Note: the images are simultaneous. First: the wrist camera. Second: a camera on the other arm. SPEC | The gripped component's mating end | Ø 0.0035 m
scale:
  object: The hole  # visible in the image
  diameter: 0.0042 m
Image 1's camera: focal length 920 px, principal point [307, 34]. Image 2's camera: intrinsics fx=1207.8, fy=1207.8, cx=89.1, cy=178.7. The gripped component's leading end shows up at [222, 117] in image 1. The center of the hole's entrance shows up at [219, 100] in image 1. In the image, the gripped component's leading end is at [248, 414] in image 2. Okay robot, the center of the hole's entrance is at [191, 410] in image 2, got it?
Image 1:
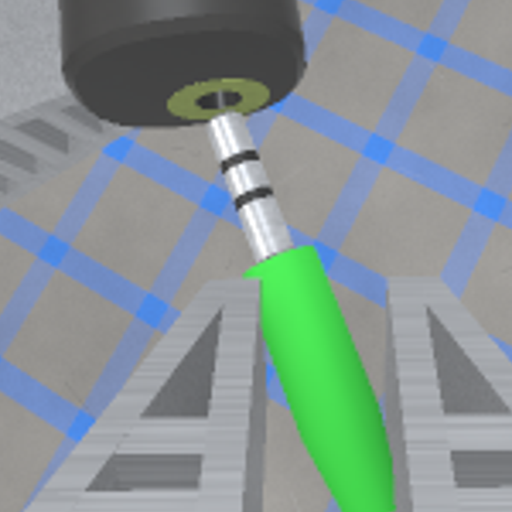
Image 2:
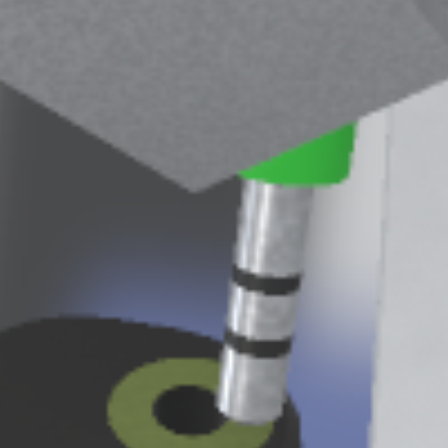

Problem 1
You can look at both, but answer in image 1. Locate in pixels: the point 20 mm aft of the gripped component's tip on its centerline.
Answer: [305, 330]
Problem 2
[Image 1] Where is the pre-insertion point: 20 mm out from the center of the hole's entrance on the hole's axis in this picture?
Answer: [247, 334]
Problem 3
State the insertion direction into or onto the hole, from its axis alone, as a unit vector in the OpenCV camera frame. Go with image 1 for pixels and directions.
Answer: [-0.15, -0.89, 0.43]
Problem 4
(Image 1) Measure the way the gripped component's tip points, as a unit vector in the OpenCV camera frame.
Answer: [-0.38, -0.85, 0.38]
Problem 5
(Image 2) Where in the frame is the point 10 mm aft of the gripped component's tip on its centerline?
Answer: [271, 240]
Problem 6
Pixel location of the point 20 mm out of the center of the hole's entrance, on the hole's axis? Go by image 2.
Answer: [202, 75]
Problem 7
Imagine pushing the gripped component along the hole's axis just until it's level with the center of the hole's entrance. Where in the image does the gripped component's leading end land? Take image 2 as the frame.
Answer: [247, 421]
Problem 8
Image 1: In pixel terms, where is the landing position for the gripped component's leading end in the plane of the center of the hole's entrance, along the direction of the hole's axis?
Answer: [221, 112]
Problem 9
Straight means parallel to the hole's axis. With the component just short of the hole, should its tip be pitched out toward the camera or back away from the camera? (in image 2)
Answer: Back away from the camera
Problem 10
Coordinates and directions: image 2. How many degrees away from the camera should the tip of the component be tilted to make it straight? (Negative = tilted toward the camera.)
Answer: 13°
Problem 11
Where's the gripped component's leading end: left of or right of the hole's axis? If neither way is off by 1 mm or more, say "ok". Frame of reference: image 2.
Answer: right
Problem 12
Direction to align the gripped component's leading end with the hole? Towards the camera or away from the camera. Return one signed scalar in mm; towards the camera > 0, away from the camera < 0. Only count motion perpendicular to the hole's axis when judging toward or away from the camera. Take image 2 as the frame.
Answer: -0.5
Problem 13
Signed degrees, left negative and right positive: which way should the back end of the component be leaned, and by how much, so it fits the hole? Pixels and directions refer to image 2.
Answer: -4°
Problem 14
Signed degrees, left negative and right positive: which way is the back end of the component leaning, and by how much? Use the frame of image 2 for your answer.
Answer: +4°
